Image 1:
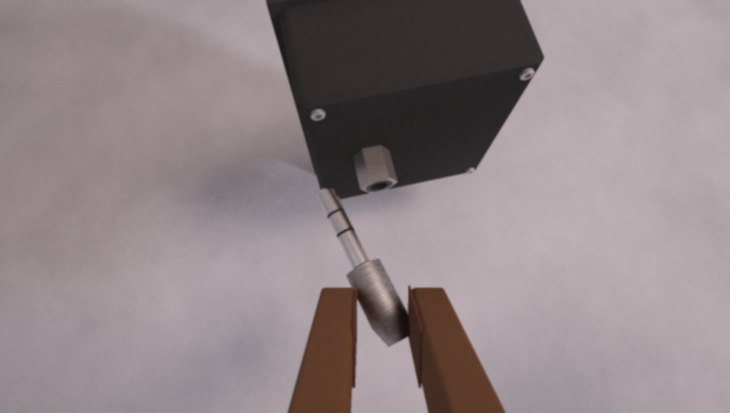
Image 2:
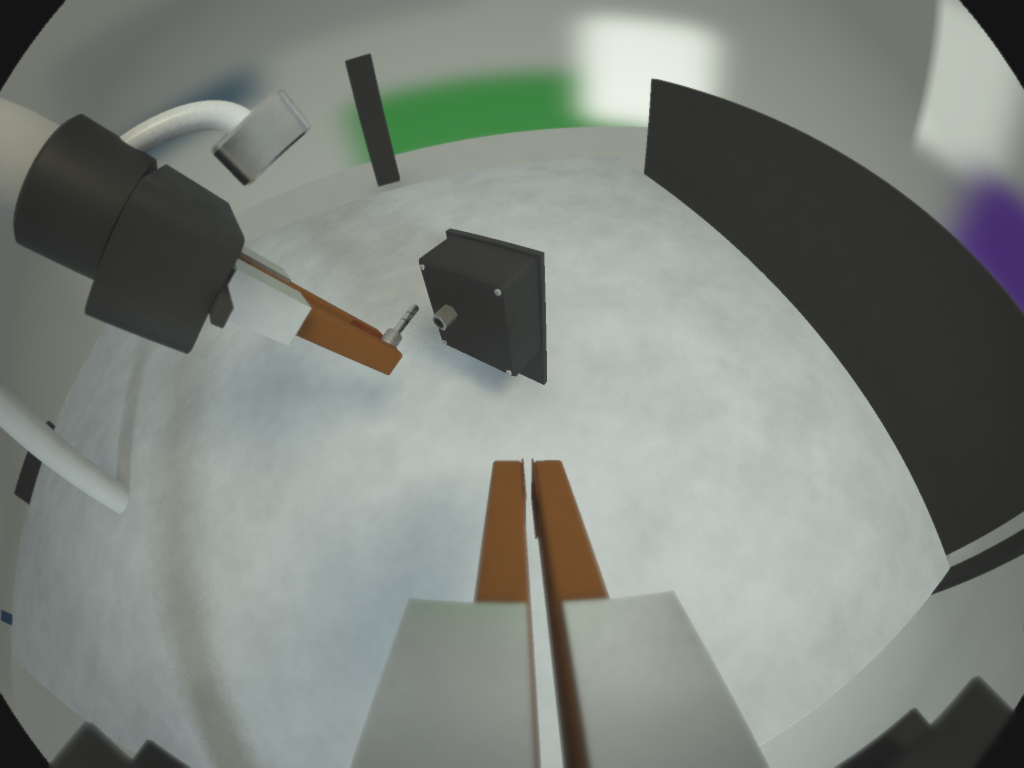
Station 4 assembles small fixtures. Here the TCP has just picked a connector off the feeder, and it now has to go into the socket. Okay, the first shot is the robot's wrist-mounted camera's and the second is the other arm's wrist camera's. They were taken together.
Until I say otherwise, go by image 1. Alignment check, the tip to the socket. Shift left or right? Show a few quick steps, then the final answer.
Tip at [324, 190], socket at [379, 186]
Gap along the axis ≈ 0.7 mm
Pushed straight in, it lands at [323, 189]
Its miss has a component of 54.4 px left
Scale that way ≈ 2.79 px/mm
Offset = 54.4 / 2.79 = 19.5 mm
=> Right
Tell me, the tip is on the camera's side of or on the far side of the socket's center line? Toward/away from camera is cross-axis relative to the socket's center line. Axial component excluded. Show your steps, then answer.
Image 1: tip at [324, 190], socket at [379, 186]
Image 2: tip at [415, 306], socket at [438, 322]
Let g be the gap along the axis, d the offset away from image 1's camera, and s the offset to the right in image 1
s ≈ -19.5 mm
In image 1 it looks -3.1 mm out along the axis: 0.94 g + 0.34 d + 0.02 s = -3.1
In image 2 it looks -20.3 mm across the axis (down is positive): 0.73 d + 0.69 s = -20.3
Solving: g = 0.5 mm, d = -9.4 mm
=> Camera's side
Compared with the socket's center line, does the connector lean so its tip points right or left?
Left
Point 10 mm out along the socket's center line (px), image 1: [385, 211]
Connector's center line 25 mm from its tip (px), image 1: [356, 254]
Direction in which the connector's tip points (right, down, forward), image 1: [-0.45, -0.85, 0.29]
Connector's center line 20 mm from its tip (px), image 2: [401, 324]
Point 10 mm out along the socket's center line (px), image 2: [429, 331]
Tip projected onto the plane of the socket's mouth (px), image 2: [416, 306]
